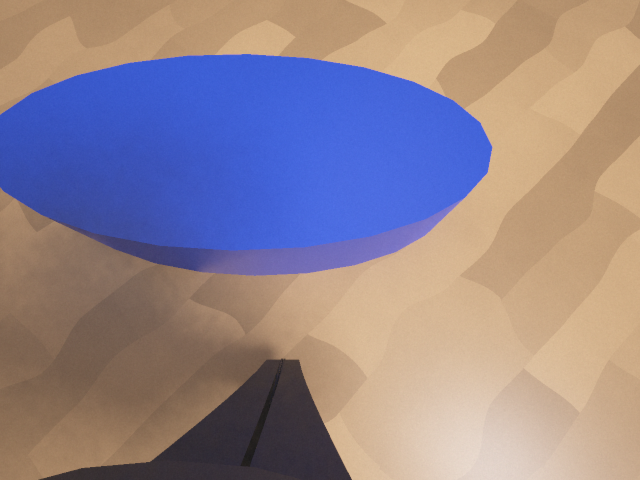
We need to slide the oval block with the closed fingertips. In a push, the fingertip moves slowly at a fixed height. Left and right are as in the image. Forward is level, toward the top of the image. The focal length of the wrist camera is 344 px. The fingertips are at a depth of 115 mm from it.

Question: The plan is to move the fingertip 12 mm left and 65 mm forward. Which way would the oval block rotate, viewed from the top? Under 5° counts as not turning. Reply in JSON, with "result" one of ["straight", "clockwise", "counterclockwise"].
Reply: {"result": "straight"}
